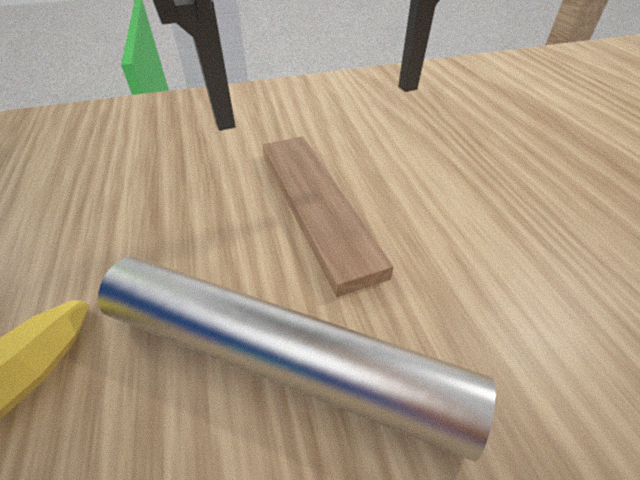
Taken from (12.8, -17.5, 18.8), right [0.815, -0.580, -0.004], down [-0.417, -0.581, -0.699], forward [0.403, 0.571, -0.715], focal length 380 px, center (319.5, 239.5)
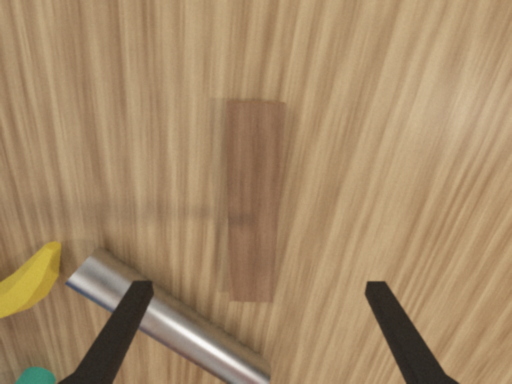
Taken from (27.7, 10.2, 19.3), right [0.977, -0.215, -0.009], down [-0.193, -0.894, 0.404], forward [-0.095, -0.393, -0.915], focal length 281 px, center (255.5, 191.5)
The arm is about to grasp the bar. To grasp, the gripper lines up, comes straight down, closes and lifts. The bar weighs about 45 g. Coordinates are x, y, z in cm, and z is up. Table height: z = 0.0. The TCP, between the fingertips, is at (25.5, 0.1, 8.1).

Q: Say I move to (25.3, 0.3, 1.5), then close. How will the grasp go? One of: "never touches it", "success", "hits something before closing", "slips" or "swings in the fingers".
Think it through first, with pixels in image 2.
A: Open fingertips: (180, 221) and (330, 221)
Their height above the table: 1.5 cm
Way in: clear.
Between the pads: nothing. They close 0.3 cm short of it.
Answer: never touches it

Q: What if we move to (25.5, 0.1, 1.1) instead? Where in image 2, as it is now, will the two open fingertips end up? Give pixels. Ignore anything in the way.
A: (185, 220) and (332, 220)

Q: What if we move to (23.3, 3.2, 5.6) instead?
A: (112, 218) and (306, 218)
